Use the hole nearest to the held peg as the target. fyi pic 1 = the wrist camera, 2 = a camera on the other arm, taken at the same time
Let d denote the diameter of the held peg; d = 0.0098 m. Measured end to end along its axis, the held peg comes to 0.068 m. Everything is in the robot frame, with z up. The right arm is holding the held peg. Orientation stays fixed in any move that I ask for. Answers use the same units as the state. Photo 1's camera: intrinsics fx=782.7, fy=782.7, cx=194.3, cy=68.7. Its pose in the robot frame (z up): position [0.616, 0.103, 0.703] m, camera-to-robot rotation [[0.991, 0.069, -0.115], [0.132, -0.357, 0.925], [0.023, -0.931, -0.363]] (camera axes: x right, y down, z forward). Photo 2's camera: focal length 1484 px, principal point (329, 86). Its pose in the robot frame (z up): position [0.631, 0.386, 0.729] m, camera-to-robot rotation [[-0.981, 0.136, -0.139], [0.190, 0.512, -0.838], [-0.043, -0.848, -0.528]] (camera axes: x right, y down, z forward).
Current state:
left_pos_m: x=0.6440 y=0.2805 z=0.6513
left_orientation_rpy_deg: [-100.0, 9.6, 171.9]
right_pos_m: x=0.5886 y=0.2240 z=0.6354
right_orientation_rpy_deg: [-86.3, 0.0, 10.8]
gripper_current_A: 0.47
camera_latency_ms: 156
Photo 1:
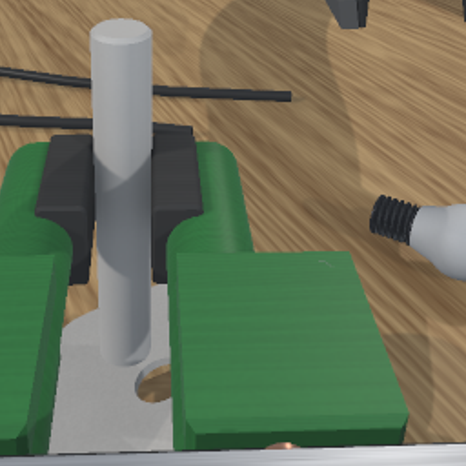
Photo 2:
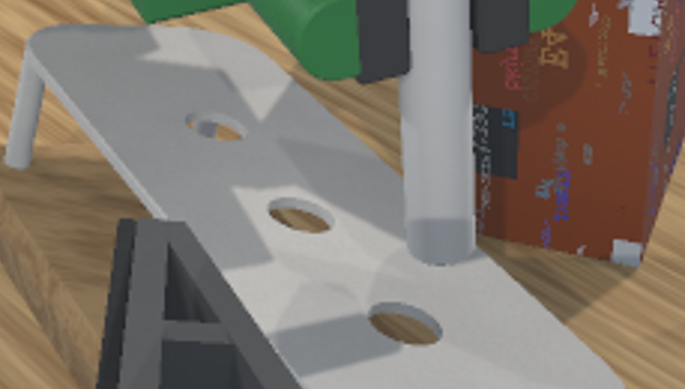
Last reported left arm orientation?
[-100.0, 9.6, 171.9]

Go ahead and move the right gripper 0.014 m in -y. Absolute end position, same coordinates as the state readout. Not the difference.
x=0.5886 y=0.2100 z=0.6354
